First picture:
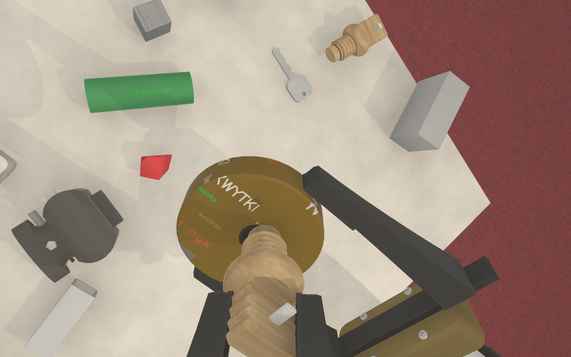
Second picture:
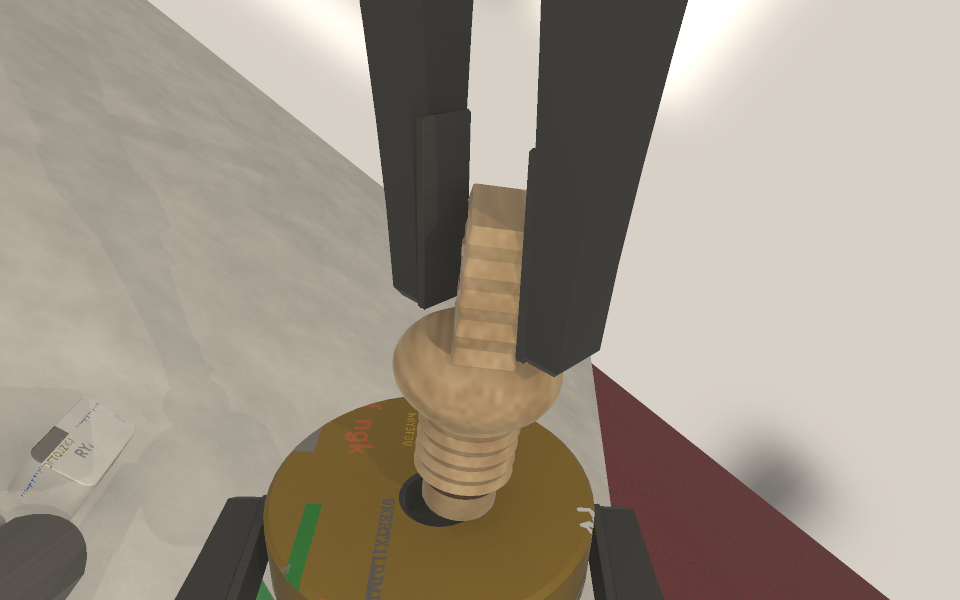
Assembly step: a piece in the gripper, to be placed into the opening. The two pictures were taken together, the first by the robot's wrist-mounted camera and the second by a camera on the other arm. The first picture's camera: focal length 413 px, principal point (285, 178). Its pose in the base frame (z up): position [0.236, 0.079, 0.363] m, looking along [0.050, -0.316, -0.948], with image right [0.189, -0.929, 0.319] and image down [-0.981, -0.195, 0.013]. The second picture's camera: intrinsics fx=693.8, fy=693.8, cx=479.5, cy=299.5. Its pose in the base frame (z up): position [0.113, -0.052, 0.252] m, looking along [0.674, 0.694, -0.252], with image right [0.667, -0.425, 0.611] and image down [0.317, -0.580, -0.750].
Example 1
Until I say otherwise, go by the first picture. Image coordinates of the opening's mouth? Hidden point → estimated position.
(257, 238)

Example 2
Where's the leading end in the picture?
(264, 237)

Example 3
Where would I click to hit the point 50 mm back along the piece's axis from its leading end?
(263, 323)

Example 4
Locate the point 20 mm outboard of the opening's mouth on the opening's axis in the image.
(253, 270)

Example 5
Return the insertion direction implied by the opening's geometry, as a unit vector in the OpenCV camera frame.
[0.02, -0.54, 0.84]

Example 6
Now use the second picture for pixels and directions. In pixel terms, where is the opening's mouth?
(440, 495)

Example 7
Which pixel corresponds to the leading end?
(458, 495)

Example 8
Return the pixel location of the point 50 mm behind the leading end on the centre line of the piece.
(492, 270)

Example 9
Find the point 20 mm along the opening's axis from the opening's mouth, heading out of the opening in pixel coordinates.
(441, 416)

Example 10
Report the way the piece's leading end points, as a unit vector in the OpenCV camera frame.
[-0.13, 0.89, 0.44]

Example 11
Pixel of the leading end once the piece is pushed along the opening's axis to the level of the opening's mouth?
(457, 499)

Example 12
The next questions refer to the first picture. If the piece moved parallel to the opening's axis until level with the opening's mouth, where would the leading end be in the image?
(264, 236)

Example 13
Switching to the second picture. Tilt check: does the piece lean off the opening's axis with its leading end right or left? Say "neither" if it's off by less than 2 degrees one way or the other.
left

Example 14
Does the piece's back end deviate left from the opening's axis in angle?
no

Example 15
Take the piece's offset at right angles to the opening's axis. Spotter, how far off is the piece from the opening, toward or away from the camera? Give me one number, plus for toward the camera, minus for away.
+1.2 mm

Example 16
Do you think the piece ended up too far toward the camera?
Yes

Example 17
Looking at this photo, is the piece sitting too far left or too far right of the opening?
It's sitting too far right.

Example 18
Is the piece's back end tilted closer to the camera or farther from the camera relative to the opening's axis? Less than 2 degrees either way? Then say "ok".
ok
